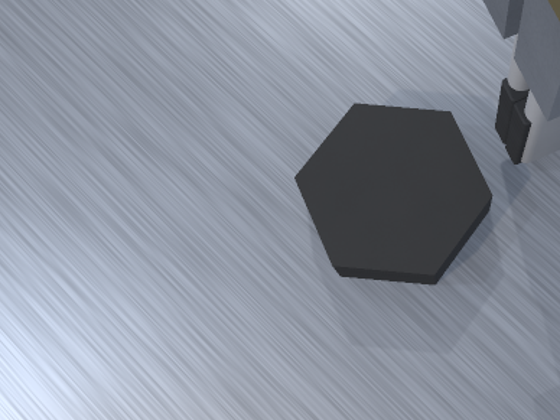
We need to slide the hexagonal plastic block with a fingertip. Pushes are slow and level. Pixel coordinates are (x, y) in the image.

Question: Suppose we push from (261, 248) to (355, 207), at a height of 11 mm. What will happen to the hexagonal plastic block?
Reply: It slides along with almost no turn.
